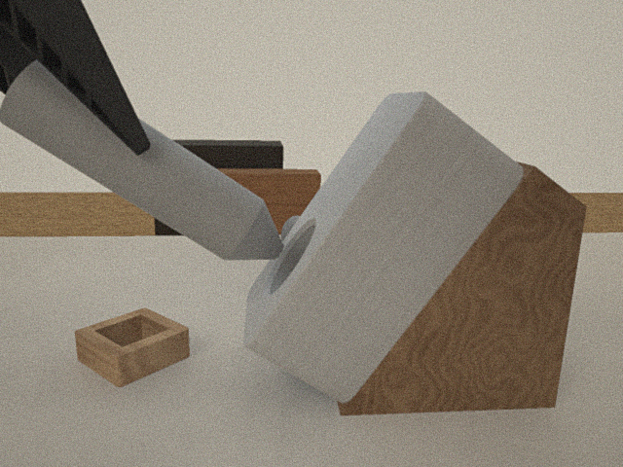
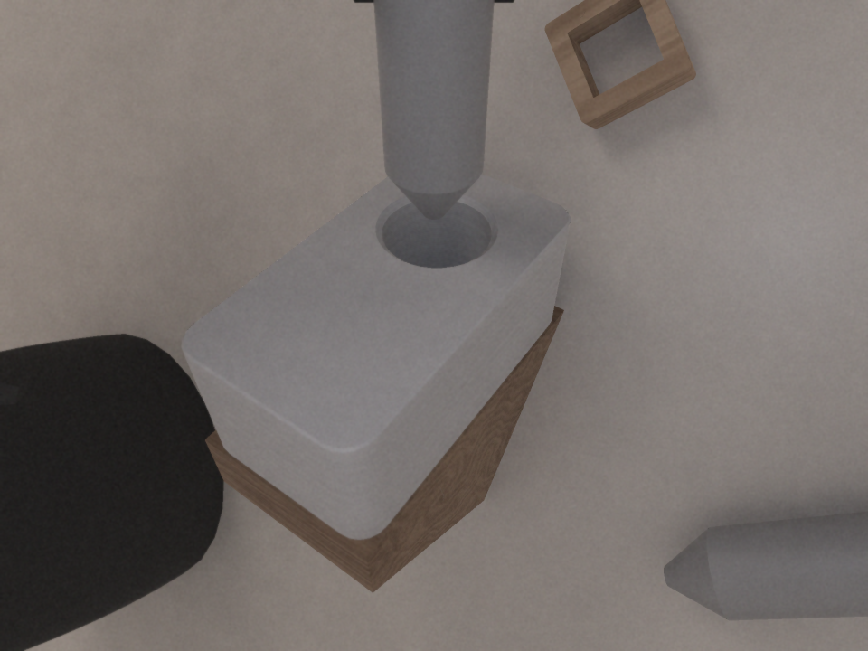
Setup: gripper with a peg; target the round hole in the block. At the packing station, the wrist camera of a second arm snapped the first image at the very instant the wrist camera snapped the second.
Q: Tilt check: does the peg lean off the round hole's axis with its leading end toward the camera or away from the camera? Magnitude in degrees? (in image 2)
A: 0°
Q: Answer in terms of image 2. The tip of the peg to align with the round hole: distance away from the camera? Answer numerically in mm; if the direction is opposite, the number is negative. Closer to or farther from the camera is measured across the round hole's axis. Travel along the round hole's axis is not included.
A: -0.8
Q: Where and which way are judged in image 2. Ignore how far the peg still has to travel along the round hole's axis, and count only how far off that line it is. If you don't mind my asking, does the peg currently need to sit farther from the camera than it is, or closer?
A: closer
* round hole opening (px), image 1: (289, 257)
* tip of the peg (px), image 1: (279, 252)
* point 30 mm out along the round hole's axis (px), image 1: (213, 208)
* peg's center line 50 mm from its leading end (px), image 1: (148, 169)
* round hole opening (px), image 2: (436, 226)
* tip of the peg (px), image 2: (434, 213)
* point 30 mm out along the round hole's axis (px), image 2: (437, 121)
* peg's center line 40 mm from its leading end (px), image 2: (434, 59)
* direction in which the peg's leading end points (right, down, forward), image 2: [0.00, 0.69, 0.73]
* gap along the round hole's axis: 3.9 mm
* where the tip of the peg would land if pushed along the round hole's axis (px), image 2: (434, 225)
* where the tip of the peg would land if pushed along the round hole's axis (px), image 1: (288, 258)
